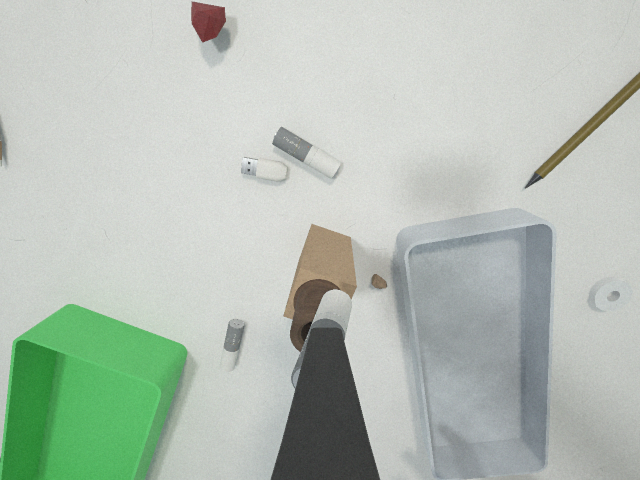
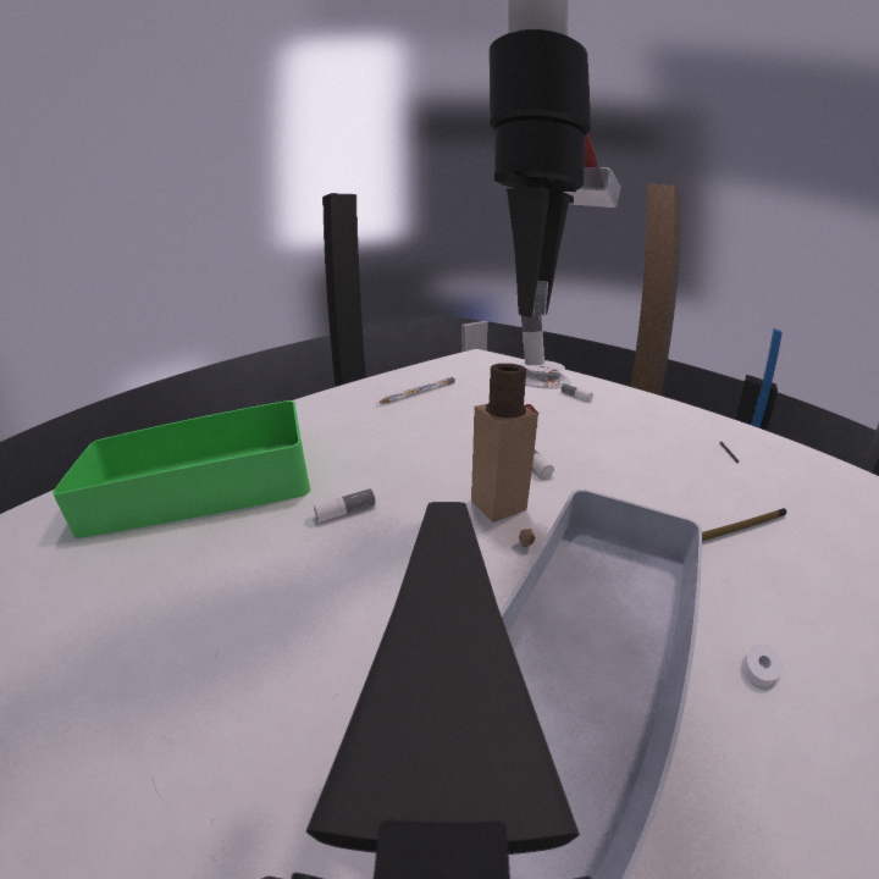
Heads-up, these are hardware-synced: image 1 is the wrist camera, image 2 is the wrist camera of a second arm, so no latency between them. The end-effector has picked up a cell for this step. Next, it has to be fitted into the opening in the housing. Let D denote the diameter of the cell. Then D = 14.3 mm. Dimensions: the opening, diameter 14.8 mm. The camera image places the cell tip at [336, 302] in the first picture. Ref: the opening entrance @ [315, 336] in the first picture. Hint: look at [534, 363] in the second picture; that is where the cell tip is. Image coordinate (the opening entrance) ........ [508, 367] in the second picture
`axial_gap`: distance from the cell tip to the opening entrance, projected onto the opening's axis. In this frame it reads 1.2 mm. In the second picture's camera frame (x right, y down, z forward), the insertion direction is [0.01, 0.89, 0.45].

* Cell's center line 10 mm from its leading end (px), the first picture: [333, 314]
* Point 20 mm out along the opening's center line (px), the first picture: [312, 364]
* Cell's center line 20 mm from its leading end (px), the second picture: [532, 336]
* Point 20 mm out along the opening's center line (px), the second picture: [509, 339]
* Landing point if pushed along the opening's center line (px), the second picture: [534, 365]
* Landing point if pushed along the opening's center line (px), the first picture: [336, 301]

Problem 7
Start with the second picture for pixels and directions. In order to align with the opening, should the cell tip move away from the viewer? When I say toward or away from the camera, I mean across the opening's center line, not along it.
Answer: No

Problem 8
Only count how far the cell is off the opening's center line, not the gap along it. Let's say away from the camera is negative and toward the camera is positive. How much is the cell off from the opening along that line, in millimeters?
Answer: -11.2 mm

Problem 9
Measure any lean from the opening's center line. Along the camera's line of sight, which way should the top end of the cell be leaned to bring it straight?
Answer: Toward the camera

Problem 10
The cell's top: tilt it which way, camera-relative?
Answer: Toward the camera.

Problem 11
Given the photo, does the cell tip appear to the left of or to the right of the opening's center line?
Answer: Right

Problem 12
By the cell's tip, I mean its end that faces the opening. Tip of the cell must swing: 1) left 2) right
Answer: 1

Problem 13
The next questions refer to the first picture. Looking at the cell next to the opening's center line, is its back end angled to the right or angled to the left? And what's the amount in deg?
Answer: 9.1° left

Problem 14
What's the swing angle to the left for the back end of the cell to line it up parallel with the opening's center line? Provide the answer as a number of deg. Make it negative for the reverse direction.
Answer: -9.1

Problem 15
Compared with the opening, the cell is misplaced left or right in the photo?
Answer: Right

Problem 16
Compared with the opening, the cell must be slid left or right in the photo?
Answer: Left
